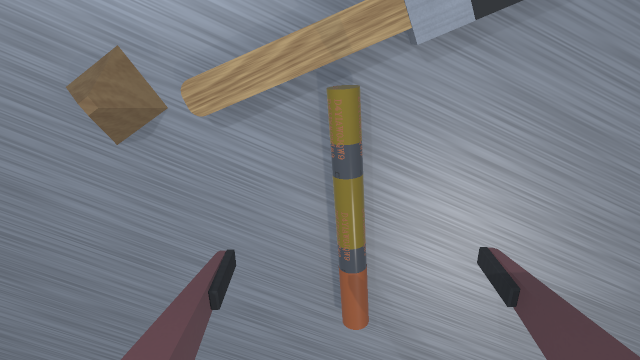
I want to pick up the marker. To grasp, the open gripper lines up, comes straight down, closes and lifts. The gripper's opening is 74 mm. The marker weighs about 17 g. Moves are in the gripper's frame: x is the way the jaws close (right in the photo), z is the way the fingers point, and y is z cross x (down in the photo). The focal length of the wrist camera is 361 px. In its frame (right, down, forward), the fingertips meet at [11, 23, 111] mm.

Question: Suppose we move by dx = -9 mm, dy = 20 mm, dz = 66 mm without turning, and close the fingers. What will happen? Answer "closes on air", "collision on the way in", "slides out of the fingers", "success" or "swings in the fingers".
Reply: closes on air

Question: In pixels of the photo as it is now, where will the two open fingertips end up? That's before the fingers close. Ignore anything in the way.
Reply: [251, 217] and [399, 215]

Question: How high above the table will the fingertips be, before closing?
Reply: 23 mm

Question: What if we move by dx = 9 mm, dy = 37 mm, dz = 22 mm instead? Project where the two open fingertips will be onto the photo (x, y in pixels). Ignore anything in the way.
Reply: [278, 306] and [463, 304]

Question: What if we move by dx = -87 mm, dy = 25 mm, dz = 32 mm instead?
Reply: [51, 267] and [228, 265]

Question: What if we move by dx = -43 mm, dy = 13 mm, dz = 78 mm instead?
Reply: [188, 195] and [330, 193]

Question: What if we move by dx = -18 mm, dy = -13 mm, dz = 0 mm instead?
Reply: [169, 219] and [421, 216]
